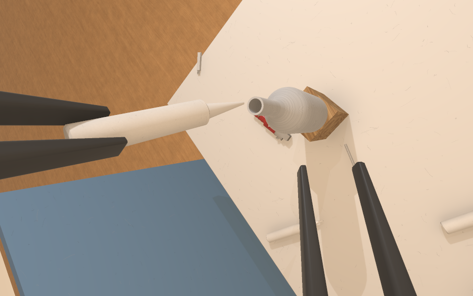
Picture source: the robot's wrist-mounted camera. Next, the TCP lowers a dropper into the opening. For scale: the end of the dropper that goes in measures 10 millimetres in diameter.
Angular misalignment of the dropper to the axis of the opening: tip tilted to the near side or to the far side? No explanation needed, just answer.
Near side

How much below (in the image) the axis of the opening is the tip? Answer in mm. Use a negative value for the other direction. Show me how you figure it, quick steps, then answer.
Tip at (243, 103), opening at (255, 105)
Gap along the axis ≈ 20.3 mm
Pushed straight in, it lands at (256, 105)
Its miss has a component of 0.9 px toward the top of the picture
Scale that way ≈ 1.36 px/mm
Offset = 0.9 / 1.36 = 0.7 mm
Final answer: -0.7

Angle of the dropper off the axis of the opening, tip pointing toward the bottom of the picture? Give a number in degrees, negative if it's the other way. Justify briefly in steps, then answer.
Tip at (243, 103)
50 mm back along its center line: (178, 117)
If it were straight, that would be at (194, 95)
The difference has a component of 25.5 px toward the bottom of the picture
At about 1.89 px/mm, that's 25.5 / 1.89 = 13.5 mm
Its back end leans asin(13.5 / 50) = 16° that way, so its tip points toward the top of the picture
Final answer: -16
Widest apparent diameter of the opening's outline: 15 px
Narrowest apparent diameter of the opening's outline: 13 px
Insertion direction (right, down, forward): [0.52, -0.07, 0.85]
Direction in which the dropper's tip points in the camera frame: [0.74, -0.27, 0.62]
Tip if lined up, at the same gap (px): (241, 103)
